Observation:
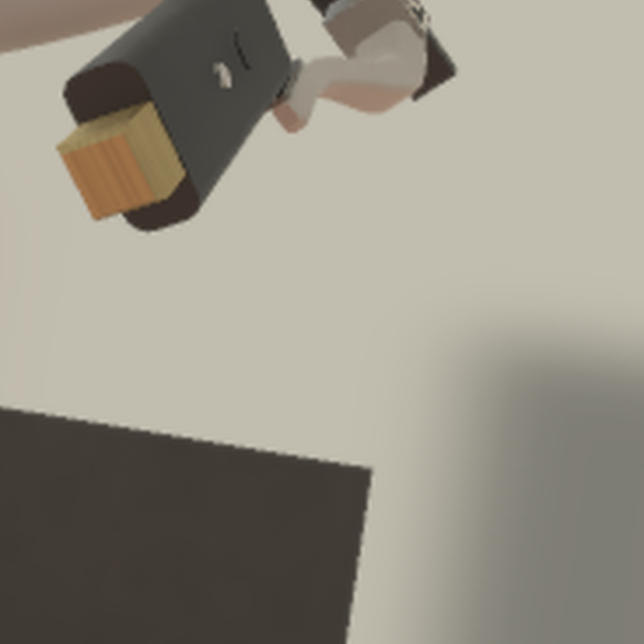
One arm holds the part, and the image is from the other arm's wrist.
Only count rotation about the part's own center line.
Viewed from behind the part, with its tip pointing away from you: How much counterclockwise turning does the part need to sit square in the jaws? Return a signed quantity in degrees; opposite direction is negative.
-14

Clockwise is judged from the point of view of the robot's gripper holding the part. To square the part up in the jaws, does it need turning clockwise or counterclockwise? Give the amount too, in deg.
Clockwise, 14 degrees

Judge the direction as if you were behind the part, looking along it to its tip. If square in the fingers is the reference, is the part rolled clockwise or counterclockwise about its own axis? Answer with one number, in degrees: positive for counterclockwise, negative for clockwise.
14

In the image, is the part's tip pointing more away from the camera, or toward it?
Toward

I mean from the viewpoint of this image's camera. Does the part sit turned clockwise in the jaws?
Yes
